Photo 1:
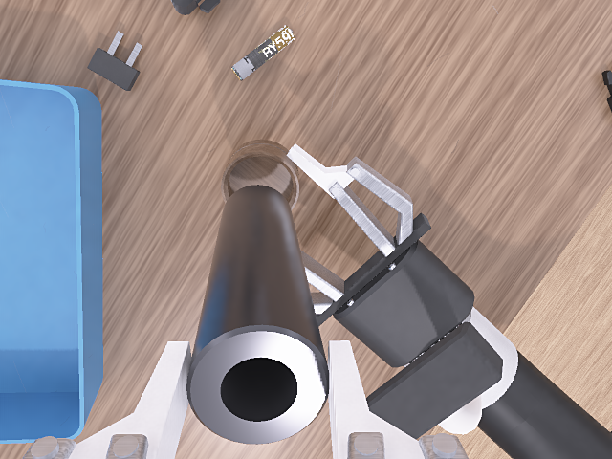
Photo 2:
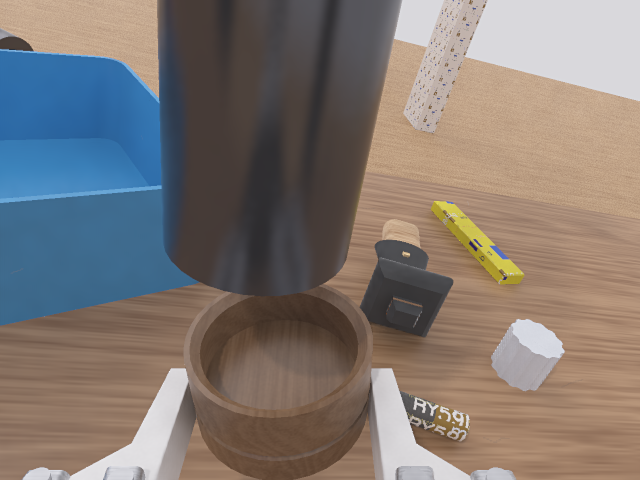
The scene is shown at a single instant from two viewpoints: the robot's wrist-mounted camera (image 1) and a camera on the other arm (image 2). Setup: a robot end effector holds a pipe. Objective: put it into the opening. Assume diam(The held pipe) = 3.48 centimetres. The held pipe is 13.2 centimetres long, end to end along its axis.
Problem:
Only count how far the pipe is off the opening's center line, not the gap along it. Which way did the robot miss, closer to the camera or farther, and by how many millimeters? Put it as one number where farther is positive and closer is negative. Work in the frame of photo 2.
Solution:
-2.1 mm
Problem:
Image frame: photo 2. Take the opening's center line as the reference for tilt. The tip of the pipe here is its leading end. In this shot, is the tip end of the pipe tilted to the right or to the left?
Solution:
It's tilted to the left.
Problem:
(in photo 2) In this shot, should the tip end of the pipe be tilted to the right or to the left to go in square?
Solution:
It should be tilted to the right.
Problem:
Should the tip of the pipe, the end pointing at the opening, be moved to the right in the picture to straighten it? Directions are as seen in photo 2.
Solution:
Yes
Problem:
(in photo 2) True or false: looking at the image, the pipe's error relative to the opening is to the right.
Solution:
False
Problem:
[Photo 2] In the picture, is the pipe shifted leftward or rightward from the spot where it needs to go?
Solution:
It's shifted leftward.
